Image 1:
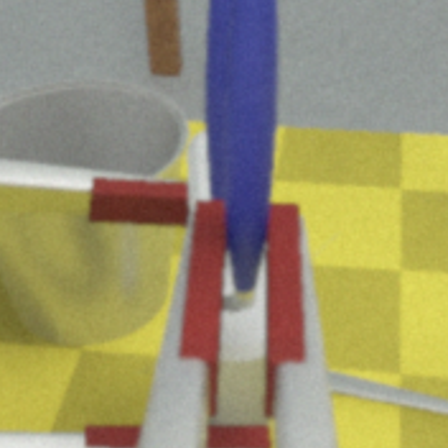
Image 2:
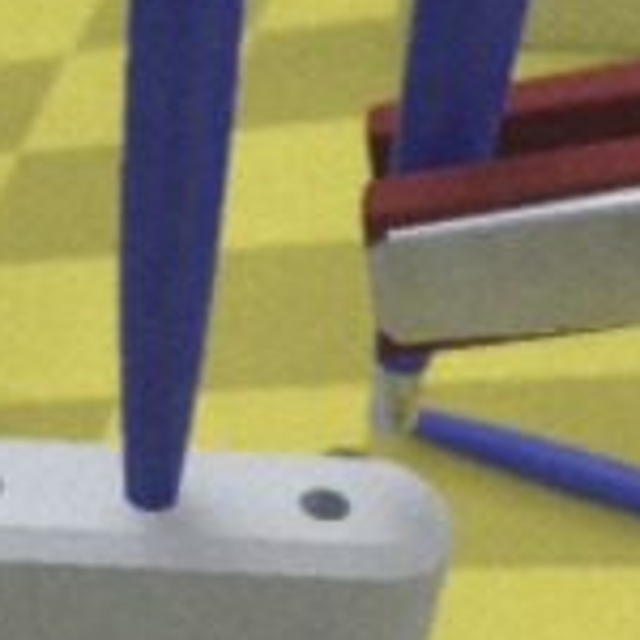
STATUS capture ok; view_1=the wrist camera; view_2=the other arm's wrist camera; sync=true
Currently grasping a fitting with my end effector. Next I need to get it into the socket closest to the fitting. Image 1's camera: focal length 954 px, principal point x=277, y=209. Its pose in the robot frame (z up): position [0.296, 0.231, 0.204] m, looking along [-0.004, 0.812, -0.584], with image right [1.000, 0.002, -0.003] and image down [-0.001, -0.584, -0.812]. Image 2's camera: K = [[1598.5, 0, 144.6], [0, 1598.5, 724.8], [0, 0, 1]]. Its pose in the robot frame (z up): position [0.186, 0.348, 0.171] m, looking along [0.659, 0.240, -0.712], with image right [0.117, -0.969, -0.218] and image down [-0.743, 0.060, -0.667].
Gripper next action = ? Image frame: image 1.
Move the fitting 2.2 mm left and 4.1 mm farther from the camera. Then push it straight in.
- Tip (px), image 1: x=244, y=300
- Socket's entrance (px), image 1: x=232, y=303
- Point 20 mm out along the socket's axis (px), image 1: x=233, y=238
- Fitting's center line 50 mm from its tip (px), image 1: x=251, y=96
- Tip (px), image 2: x=390, y=421
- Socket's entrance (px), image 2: x=324, y=504
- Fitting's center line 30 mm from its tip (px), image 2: x=462, y=43
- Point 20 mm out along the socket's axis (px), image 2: x=362, y=287
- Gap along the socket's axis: 7.3 mm
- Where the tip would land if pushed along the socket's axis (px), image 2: x=375, y=494
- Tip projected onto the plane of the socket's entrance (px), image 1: x=243, y=322
